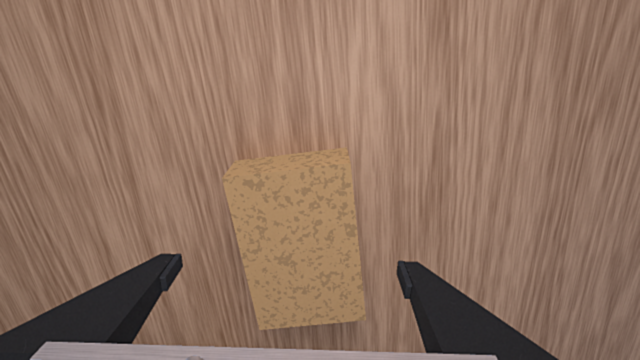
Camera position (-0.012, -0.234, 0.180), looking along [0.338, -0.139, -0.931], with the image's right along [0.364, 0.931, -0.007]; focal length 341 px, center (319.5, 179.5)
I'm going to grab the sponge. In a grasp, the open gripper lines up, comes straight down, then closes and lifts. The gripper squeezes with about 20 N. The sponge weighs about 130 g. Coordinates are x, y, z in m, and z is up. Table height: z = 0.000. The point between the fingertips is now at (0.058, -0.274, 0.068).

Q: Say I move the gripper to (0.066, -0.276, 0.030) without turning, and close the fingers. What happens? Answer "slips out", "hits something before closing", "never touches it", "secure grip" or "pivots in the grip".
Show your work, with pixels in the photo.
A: Open fingertips: (216, 230) and (382, 235)
Their height above the table: 0.030 m
Way in: clear.
Between the pads: nothing. They close 0.003 m short of it.
Answer: never touches it

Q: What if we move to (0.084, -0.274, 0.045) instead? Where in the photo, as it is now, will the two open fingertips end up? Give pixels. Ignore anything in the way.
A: (228, 275) and (402, 280)

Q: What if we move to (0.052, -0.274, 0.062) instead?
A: (181, 241) and (390, 248)

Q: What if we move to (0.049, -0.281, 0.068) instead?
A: (155, 247) and (372, 254)

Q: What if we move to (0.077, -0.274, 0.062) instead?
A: (211, 287) and (407, 294)

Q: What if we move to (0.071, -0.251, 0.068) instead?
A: (249, 268) and (461, 274)

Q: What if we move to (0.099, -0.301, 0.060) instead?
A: (182, 338) and (362, 343)

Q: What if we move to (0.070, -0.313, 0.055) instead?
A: (133, 290) and (317, 296)
